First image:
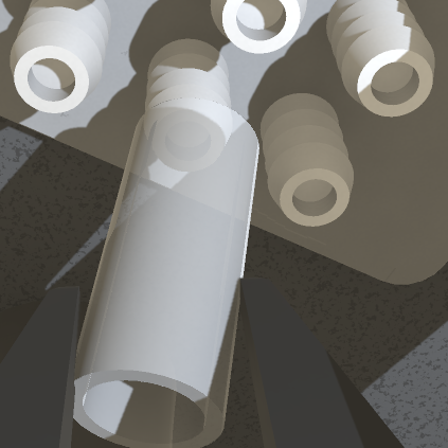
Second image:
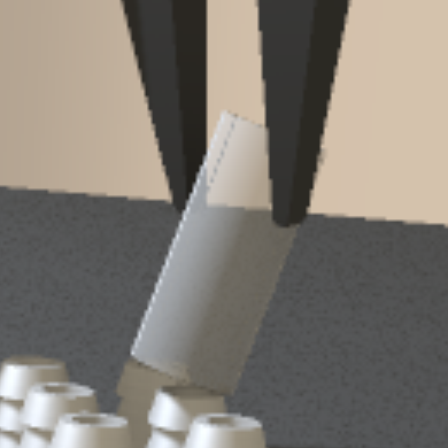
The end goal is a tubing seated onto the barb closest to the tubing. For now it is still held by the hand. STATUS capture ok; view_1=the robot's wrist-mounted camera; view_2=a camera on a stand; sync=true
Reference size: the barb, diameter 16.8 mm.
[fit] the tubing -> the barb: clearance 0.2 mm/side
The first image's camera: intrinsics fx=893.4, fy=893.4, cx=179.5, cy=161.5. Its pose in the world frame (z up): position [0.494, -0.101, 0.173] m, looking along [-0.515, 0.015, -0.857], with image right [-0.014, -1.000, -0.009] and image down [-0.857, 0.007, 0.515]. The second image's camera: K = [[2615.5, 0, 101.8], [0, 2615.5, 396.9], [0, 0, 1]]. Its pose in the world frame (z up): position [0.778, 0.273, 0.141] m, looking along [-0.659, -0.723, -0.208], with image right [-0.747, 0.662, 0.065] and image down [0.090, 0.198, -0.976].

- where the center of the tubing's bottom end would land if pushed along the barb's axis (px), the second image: (180, 391)
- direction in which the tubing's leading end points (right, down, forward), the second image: [-0.35, 0.93, 0.13]
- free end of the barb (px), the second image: (190, 391)
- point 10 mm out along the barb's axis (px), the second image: (194, 343)
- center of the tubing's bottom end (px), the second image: (181, 374)
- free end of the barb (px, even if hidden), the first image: (187, 141)
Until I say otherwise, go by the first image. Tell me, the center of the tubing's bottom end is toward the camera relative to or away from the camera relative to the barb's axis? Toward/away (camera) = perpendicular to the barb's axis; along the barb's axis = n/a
toward
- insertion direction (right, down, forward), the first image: [0.01, -0.51, 0.86]
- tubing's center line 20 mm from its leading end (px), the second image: (216, 283)
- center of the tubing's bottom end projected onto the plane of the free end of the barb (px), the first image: (196, 134)
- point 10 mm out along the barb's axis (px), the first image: (187, 170)
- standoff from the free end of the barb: 3.4 mm
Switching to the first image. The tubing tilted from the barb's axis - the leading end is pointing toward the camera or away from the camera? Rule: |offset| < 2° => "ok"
toward
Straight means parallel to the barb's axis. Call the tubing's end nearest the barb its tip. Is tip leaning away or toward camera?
toward
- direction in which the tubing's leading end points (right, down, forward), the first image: [0.15, -0.72, 0.68]
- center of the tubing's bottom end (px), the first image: (196, 143)
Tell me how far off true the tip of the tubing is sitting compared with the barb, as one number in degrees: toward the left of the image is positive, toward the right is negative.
-8.3°
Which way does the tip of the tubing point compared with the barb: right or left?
Right
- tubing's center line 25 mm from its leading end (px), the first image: (174, 254)
